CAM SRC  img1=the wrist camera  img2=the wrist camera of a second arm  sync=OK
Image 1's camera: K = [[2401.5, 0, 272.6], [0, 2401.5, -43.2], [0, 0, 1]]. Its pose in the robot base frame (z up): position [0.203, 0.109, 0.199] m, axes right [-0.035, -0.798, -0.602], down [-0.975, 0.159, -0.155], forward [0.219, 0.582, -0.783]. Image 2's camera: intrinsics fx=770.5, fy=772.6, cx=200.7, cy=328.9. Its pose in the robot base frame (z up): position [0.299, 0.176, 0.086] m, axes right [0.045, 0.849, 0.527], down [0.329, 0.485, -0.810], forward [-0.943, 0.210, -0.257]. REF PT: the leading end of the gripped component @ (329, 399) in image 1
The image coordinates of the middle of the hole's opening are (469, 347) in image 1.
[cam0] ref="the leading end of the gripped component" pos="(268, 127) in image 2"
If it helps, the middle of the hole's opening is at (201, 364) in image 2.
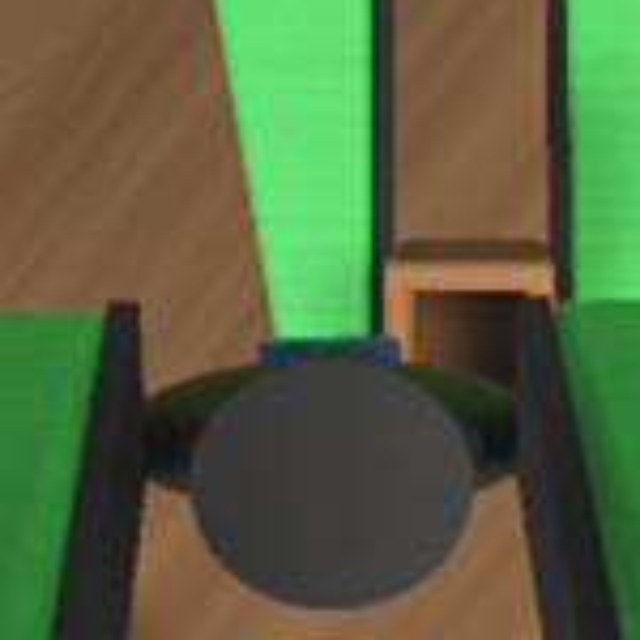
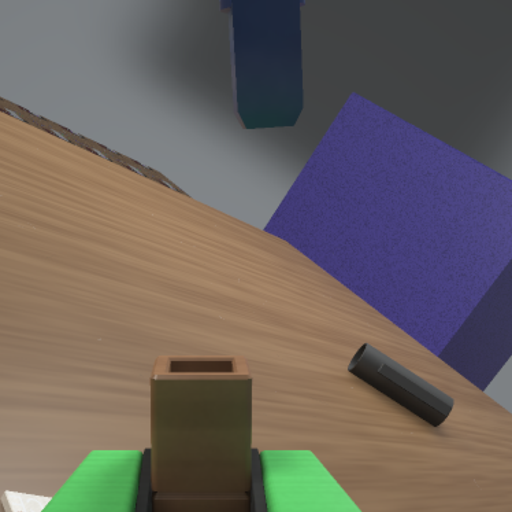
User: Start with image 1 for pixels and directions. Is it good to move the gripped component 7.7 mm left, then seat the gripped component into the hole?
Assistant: No. That move goes the wrong way. Tilt the gripped component's tail end 4 degrees left and 5 degrees toward the bottom of the picture, pivoting on its tip. Shift the gripped component 7.7 mm right. Then push it straight in.
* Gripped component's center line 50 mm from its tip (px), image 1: (331, 464)
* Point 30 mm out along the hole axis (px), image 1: (464, 405)
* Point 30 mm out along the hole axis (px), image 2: (201, 107)
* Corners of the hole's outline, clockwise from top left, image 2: (170, 358), (231, 358), (234, 371), (168, 371)
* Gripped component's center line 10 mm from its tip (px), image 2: (263, 35)
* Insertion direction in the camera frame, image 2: [0.00, 0.99, 0.17]
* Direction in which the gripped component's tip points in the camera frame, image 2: [0.07, 0.97, 0.25]
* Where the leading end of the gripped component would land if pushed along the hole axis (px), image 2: (264, 364)
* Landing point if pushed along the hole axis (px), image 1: (357, 347)
